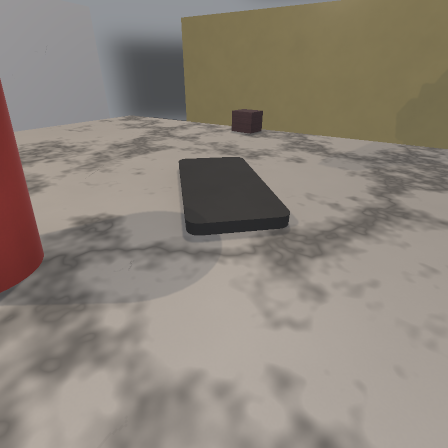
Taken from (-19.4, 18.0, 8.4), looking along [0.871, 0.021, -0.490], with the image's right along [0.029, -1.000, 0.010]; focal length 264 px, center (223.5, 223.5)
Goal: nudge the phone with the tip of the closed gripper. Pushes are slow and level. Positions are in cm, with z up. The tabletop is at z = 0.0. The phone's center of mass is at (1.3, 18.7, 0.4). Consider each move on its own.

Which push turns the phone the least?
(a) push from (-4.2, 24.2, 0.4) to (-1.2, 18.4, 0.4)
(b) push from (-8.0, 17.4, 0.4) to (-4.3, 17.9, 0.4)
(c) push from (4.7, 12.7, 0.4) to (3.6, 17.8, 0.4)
(b)

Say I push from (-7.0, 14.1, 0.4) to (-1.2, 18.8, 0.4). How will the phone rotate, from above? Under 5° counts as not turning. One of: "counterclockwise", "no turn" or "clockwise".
clockwise

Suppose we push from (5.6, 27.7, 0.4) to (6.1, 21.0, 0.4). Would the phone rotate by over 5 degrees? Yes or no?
Yes

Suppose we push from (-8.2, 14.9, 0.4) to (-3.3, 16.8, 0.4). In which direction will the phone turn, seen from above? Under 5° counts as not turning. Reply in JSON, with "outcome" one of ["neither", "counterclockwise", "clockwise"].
{"outcome": "neither"}

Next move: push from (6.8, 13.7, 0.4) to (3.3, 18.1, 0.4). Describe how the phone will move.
It slides, and turns counterclockwise by about 25° (seen from above).

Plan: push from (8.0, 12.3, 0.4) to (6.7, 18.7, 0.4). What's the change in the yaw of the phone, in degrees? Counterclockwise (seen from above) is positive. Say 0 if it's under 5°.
22

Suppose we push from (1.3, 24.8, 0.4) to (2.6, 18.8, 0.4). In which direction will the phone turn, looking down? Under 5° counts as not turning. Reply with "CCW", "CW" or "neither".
CW

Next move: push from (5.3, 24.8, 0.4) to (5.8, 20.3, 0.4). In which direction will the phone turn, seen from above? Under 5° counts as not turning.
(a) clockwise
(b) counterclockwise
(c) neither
a

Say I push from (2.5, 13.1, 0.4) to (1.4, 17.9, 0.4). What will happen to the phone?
It slides along with almost no turn.

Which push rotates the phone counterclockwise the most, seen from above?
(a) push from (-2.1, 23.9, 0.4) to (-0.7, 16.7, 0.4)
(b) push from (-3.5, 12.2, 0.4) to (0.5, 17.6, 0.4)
(a)

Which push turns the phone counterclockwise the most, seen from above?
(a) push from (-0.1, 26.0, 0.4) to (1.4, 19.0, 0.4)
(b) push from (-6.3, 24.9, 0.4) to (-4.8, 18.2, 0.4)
(b)
